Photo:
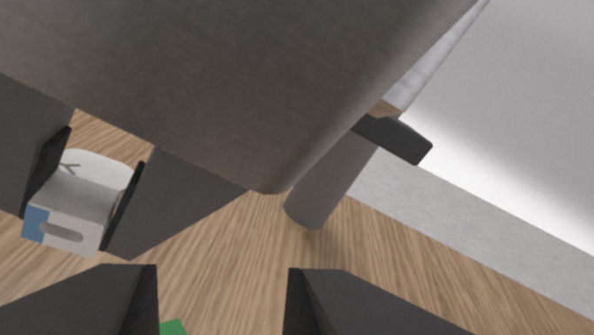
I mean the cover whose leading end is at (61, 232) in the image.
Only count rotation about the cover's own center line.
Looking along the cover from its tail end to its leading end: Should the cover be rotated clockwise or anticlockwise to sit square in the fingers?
anticlockwise
